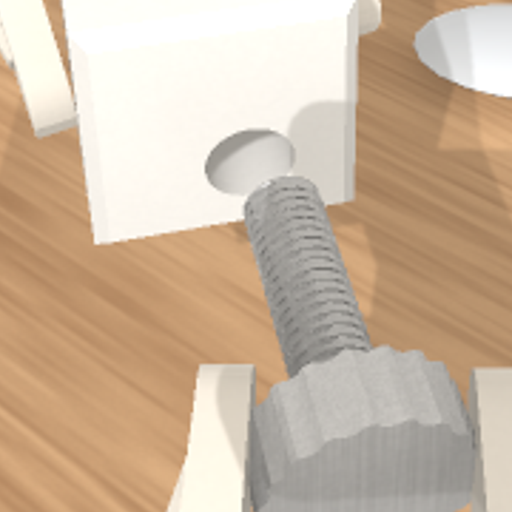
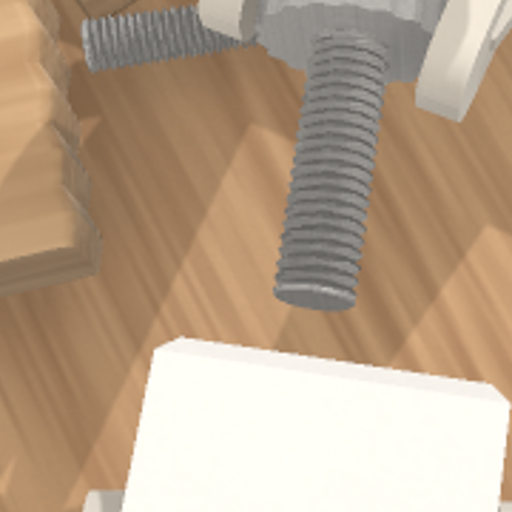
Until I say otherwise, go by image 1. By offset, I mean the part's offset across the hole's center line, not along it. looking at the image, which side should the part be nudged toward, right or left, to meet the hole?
left

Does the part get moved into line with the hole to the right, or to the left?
left

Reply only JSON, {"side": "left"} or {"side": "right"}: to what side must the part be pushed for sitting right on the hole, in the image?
{"side": "left"}

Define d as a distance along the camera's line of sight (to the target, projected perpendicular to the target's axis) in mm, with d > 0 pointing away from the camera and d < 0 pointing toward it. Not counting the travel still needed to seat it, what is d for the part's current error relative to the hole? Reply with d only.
-1.9

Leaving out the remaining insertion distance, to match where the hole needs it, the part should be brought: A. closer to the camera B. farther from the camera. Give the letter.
B
